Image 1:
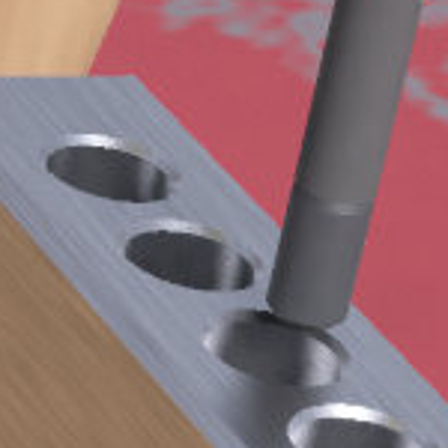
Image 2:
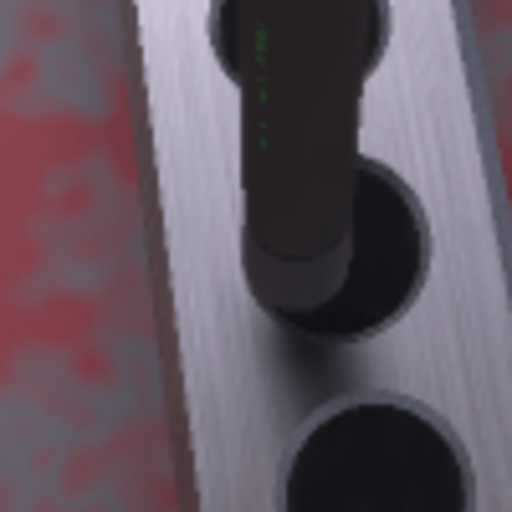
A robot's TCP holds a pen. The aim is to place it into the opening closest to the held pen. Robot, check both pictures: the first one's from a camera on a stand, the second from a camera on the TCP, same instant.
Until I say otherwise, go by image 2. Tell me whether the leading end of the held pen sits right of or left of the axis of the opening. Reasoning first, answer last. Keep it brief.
Leading end at (296, 261), opening at (335, 245)
Gap along the axis ≈ 2.2 mm
Pushed straight in, it lands at (296, 271)
Its miss has a component of 40.0 px left
Scale that way ≈ 14.76 px/mm
Offset = 40.0 / 14.76 = 2.7 mm
=> Left
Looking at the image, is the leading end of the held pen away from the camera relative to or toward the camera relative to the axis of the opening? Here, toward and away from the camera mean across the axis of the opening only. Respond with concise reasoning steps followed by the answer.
Image 2: leading end at (296, 261), opening at (335, 245)
Image 1: leading end at (304, 316), opening at (275, 347)
Let g be the gap along the axis, d the offset away from image 2's camera, and s the offset to the right in image 2
s ≈ -2.7 mm
In image 2 it looks -0.9 mm out along the axis: 0.29 g + 0.96 d + 0.02 s = -0.9
In image 1 it looks 3.2 mm out along the axis: 0.9 g - 0.39 d - 0.21 s = 3.2
Solving: g = 2.2 mm, d = -1.6 mm
=> Toward
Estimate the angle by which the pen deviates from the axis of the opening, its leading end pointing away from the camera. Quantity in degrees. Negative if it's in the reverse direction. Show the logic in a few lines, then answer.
If it were straight, the pen would be seen about 17° from end-on
It's seen about 17° from end-on
Its back end leans 17 - 17 = 0°
=> 0
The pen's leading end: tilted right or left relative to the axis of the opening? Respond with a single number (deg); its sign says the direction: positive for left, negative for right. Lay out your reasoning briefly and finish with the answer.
Leading end at (296, 261)
30 mm back along its center line: (300, 105)
If it were straight, that would be at (286, 105)
The difference has a component of 13.8 px right
At about 17.22 px/mm, that's 13.8 / 17.22 = 0.8 mm
Its back end leans asin(0.8 / 30) = 2° that way, so its leading end points left
=> +2
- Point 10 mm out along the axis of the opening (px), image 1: (303, 243)
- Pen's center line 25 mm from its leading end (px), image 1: (367, 52)
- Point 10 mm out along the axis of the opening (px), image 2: (334, 198)
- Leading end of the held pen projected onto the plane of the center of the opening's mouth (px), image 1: (298, 338)
